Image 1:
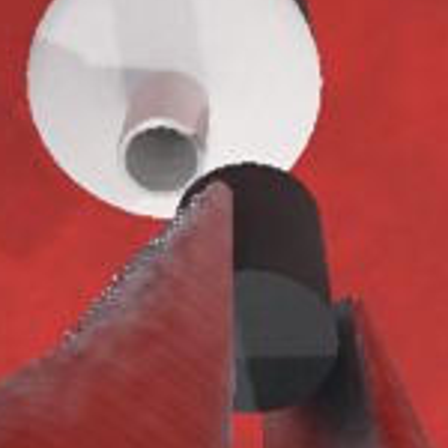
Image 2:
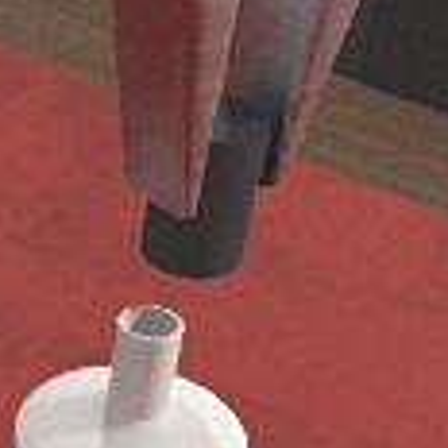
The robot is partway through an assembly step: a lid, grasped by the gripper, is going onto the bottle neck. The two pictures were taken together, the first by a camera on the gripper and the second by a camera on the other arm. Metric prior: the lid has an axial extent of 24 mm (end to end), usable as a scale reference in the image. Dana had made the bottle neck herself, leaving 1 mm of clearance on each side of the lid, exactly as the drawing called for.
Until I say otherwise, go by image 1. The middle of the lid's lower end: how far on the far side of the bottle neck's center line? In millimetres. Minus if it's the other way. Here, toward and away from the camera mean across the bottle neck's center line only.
4
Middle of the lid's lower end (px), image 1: (247, 227)
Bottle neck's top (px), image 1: (161, 160)
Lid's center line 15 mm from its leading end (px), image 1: (248, 295)
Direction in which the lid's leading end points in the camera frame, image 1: [-0.02, -0.40, 0.92]
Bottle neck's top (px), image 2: (150, 322)
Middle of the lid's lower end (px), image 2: (190, 253)
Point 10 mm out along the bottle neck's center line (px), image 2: (159, 271)
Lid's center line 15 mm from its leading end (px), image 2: (205, 172)
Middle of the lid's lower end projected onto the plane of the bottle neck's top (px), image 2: (183, 293)
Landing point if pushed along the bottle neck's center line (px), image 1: (247, 196)
